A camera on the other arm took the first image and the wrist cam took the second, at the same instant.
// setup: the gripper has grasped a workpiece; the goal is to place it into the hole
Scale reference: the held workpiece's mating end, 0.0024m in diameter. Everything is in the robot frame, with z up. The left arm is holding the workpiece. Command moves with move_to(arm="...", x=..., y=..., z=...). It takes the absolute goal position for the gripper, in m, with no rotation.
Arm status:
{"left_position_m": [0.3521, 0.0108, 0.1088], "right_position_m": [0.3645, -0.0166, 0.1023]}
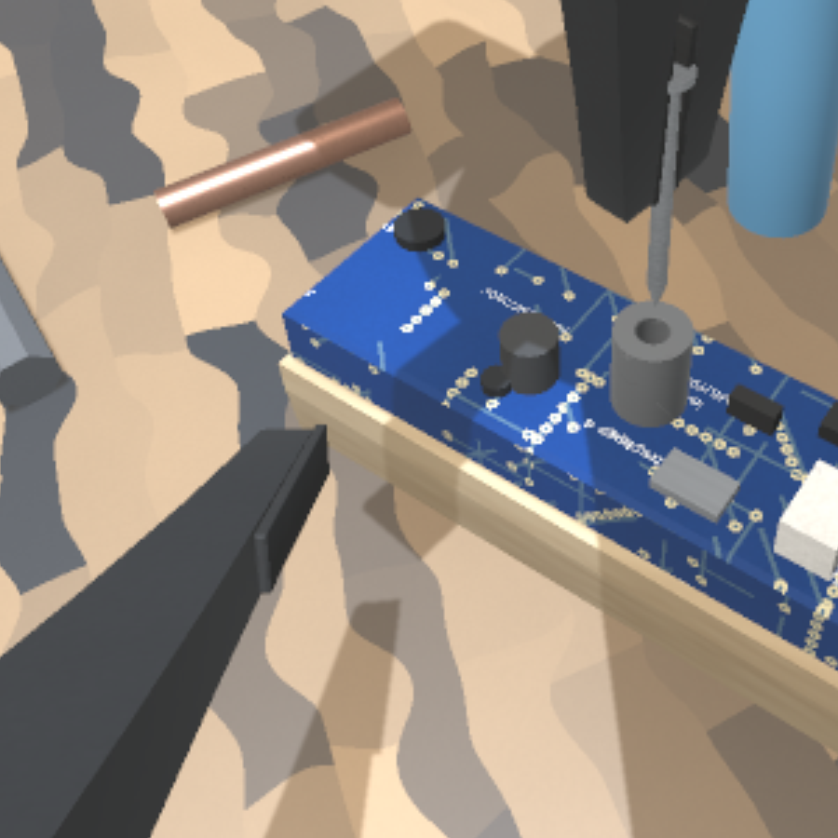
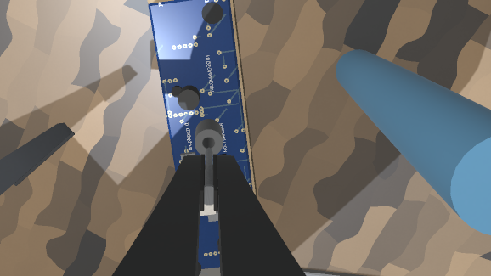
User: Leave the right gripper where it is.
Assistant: move_to(arm="right", x=0.3645, y=-0.0166, z=0.1023)
